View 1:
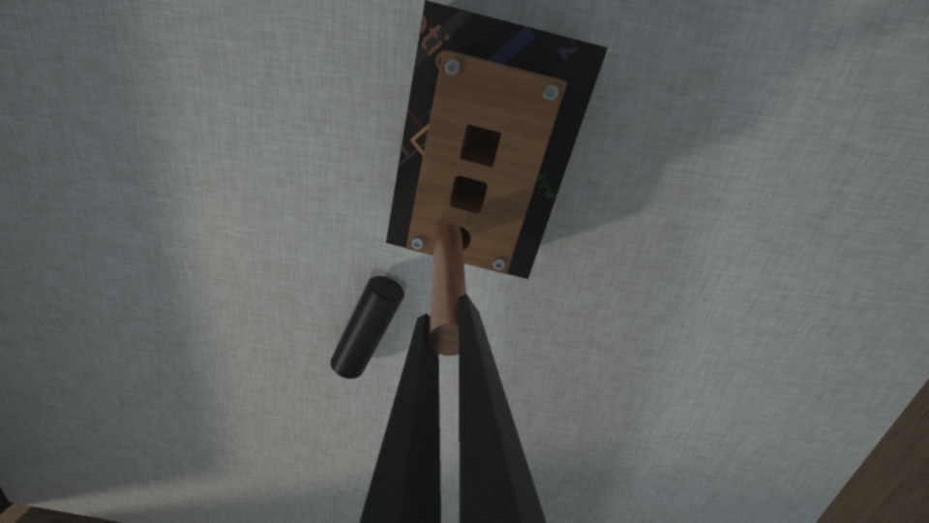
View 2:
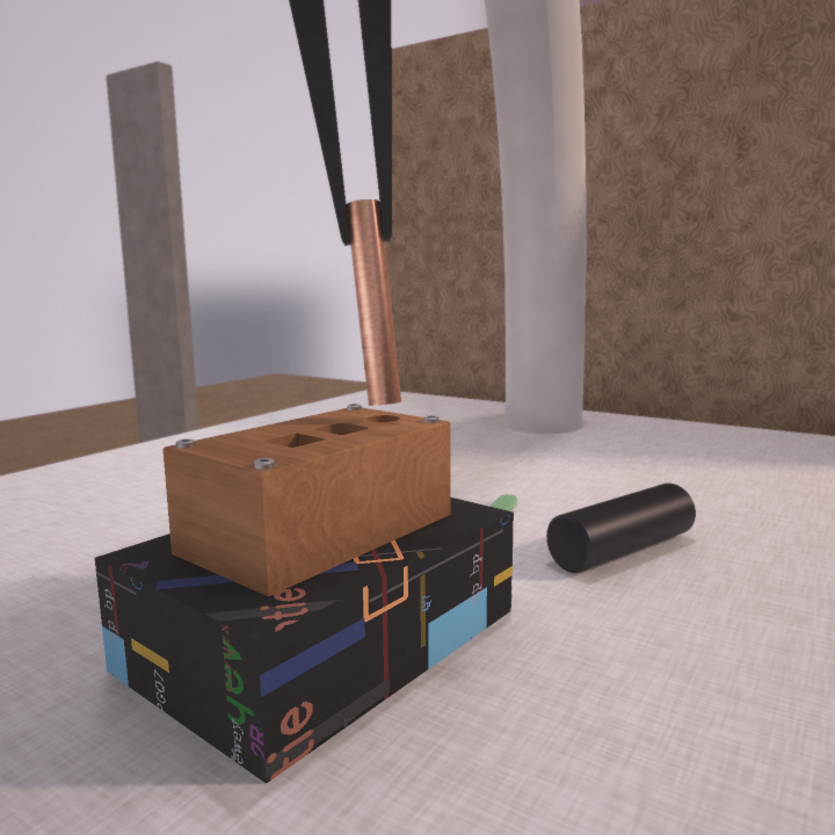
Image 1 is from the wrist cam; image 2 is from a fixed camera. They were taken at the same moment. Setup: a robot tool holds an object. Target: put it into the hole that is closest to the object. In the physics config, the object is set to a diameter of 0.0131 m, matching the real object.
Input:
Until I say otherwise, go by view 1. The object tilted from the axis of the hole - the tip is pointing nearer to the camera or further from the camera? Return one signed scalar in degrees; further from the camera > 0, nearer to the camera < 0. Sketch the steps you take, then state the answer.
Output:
If it were straight, the object would be seen about 23° from end-on
It's seen about 25° from end-on
Its tail end leans 25 - 23 = 2° further from the camera, so its tip points nearer to the camera
So: -2

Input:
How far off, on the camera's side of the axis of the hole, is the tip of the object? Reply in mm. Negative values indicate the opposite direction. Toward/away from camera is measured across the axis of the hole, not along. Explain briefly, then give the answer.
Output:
View 1: tip at [448, 235], hole at [457, 238]
View 2: tip at [384, 403], hole at [383, 418]
Let g be the gap along the axis, d the offset away from view 1's camera, and s the offset to the right in view 1
s ≈ -4.9 mm
In view 1 it looks -0.4 mm out along the axis: 0.4 g + 0.92 d + 0.03 s = -0.4
In view 2 it looks 5.9 mm out along the axis: 0.98 g + 0.14 d + 0.15 s = 5.9
Solving: g = 7.3 mm, d = -3.4 mm
So: 3.4

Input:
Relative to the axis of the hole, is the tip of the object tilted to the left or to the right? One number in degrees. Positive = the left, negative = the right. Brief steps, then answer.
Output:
Tip at [448, 235]
50 mm back along its center line: [448, 292]
If it were straight, that would be at [429, 285]
The difference has a component of 20.2 px to the right
At about 2.68 px/mm, that's 20.2 / 2.68 = 7.5 mm
Its tail end leans asin(7.5 / 50) = 9° that way, so its tip points to the left
So: 9

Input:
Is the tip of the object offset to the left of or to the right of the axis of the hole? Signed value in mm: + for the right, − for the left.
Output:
-4.9
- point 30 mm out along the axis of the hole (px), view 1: [449, 265]
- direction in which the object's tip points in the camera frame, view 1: [-0.04, -0.48, 0.87]
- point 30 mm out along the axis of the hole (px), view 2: [381, 344]
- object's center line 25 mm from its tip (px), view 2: [378, 340]
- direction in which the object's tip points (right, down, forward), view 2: [0.10, 0.99, 0.09]
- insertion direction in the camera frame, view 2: [0.01, 0.98, 0.20]
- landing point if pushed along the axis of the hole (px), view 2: [385, 421]
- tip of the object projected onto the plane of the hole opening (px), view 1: [450, 229]
